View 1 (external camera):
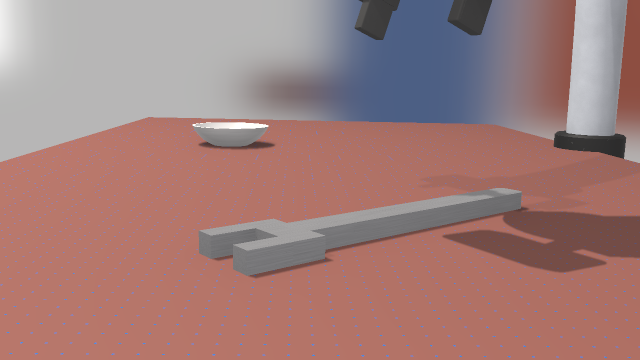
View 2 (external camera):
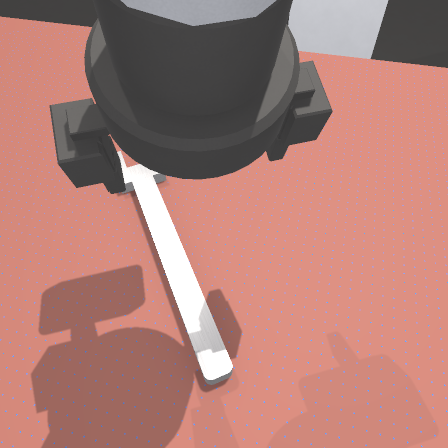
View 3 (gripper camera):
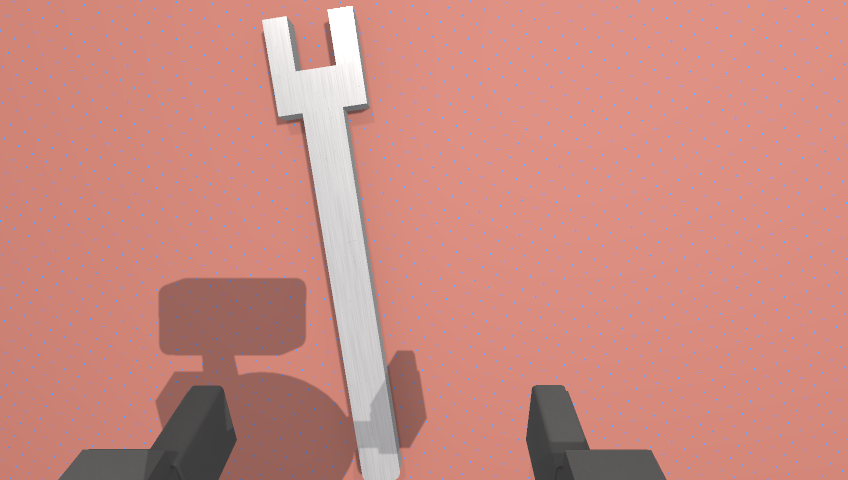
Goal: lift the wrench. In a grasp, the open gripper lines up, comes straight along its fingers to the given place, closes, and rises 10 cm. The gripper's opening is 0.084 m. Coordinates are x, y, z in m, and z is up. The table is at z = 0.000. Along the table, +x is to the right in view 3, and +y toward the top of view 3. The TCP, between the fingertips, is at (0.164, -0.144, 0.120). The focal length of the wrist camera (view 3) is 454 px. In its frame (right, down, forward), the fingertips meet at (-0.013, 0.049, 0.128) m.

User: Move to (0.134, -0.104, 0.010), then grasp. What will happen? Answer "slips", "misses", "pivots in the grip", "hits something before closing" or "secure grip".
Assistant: secure grip

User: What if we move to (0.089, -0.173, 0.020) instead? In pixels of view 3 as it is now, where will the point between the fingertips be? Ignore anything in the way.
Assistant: (254, 374)

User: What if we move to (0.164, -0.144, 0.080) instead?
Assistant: (391, 361)

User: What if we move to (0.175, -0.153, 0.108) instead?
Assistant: (418, 423)

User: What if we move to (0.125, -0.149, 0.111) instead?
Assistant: (252, 413)

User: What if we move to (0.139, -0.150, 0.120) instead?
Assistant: (290, 433)

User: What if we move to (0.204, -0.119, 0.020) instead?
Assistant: (480, 269)

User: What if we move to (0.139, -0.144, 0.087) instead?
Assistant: (319, 368)
